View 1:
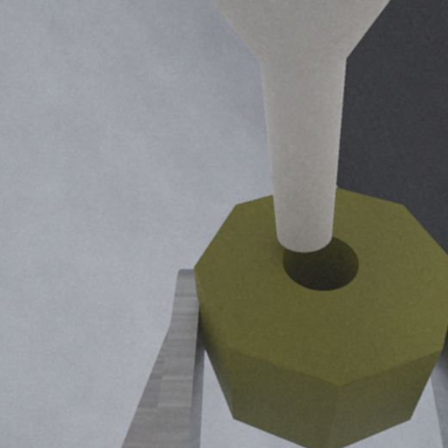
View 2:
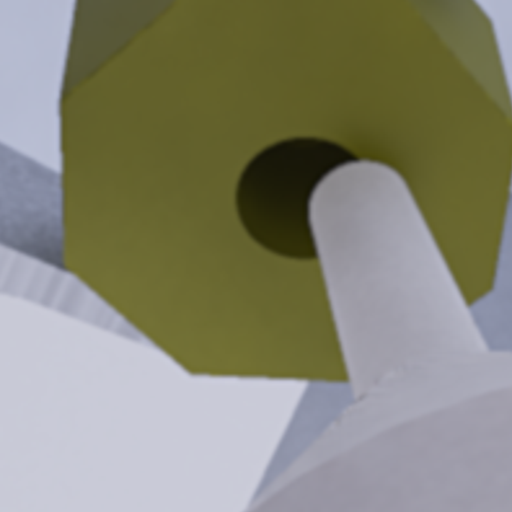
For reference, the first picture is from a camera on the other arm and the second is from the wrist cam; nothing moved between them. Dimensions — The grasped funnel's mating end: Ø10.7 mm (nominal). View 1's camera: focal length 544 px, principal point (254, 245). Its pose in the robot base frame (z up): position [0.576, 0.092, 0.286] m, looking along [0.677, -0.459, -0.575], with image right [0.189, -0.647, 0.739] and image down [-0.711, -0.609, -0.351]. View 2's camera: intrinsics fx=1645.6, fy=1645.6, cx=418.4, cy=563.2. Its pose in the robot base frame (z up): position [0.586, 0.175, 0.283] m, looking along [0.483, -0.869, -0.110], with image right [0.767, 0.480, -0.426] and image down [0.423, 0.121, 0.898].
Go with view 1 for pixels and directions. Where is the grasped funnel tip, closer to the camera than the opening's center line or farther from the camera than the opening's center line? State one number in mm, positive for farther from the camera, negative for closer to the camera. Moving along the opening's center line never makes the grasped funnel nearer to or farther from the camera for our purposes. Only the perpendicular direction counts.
+3.4
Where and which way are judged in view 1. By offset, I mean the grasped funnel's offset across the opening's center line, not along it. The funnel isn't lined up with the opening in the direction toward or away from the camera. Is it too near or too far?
Too far
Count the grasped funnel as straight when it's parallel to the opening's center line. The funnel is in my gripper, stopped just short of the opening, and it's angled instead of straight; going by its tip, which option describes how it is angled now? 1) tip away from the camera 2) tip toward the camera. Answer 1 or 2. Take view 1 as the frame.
2
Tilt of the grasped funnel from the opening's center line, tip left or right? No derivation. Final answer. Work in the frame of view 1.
Right
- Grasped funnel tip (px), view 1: (304, 234)
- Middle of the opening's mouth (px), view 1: (320, 261)
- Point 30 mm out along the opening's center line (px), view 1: (343, 88)
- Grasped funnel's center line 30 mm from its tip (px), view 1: (302, 43)
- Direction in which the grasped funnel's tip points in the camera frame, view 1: [0.07, 0.77, 0.64]
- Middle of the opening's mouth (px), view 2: (305, 200)
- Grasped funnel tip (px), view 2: (359, 207)
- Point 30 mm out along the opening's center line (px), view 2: (318, 417)
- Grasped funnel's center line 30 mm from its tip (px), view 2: (439, 423)
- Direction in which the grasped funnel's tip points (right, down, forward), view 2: [-0.22, -0.67, 0.71]
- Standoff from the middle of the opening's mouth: 2.0 mm
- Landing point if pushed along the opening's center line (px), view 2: (358, 195)
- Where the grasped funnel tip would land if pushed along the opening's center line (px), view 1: (303, 243)
